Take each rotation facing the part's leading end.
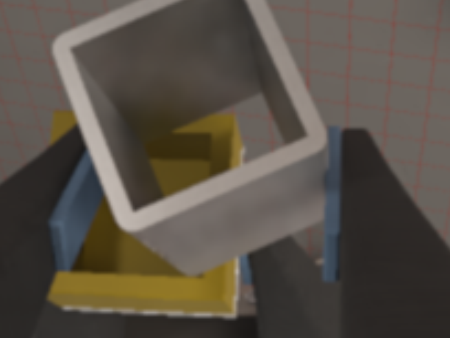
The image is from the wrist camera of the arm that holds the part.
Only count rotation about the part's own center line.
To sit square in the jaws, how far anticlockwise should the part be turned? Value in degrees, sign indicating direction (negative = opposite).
25

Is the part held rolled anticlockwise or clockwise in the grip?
Clockwise
